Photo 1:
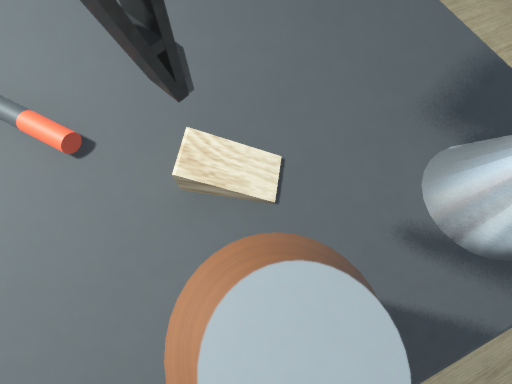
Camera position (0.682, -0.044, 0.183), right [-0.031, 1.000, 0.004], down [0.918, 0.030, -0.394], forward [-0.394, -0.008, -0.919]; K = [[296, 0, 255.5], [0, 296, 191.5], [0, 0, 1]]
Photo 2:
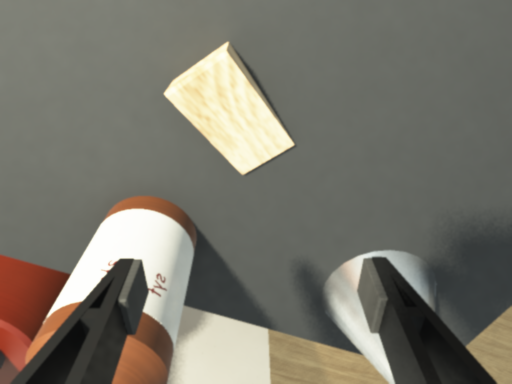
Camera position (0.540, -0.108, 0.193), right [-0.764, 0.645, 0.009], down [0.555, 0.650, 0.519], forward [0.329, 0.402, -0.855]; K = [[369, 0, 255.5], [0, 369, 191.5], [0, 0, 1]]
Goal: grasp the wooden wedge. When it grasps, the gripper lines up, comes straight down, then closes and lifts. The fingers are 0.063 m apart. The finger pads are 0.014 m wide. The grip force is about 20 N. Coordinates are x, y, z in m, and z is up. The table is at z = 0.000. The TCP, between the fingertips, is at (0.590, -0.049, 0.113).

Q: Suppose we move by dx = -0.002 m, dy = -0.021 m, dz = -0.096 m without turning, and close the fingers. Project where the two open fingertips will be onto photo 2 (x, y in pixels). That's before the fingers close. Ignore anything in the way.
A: (163, 109) and (291, 109)

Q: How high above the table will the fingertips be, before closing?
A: 0.016 m

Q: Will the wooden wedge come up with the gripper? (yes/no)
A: no

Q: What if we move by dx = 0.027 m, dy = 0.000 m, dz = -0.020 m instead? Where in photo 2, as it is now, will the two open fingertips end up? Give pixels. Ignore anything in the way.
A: (108, 272) and (281, 271)

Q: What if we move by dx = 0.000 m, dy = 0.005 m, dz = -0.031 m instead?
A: (176, 222) and (345, 221)
